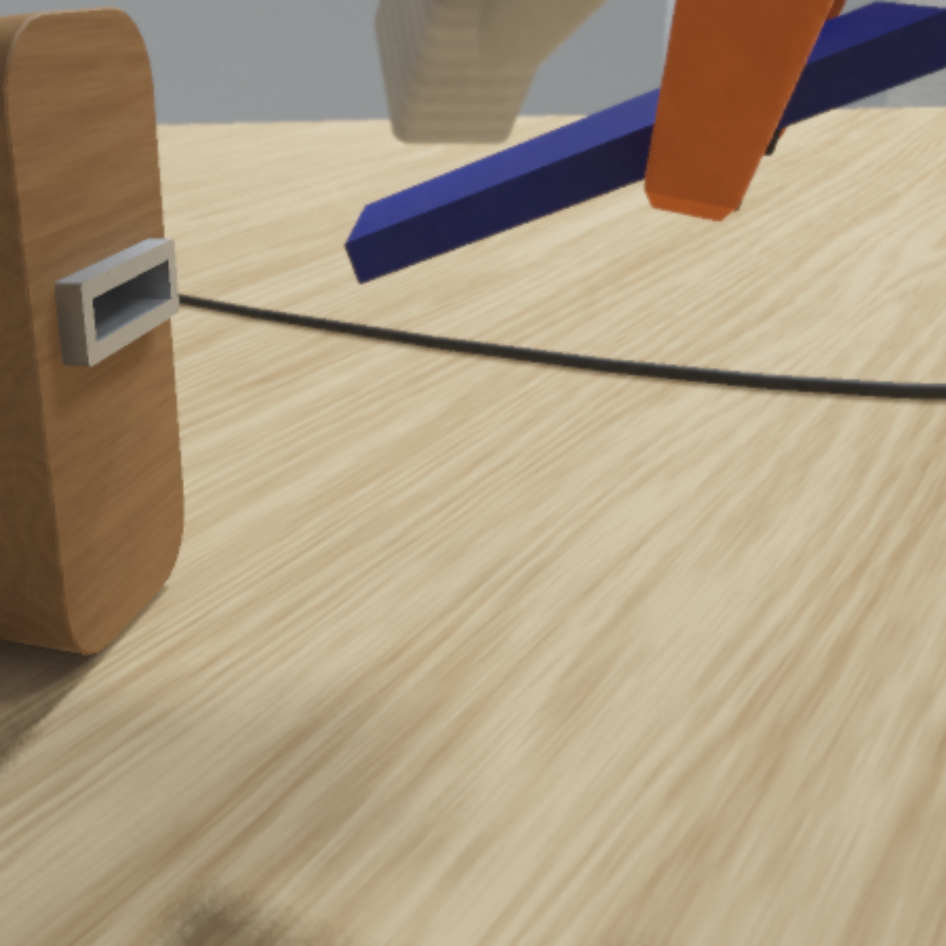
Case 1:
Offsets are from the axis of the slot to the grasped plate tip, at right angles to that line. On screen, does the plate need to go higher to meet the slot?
No

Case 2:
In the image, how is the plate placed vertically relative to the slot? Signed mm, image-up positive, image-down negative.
+6.8 mm

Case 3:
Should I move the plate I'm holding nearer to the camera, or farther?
I should move it farther.

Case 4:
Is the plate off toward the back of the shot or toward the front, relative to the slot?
Toward the front

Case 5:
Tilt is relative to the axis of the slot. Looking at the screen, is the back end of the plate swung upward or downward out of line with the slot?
upward

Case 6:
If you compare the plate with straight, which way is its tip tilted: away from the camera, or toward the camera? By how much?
Toward the camera, 5 degrees

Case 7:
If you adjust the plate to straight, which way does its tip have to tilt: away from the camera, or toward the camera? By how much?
Away from the camera, 5 degrees

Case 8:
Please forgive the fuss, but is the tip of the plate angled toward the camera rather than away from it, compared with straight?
Yes
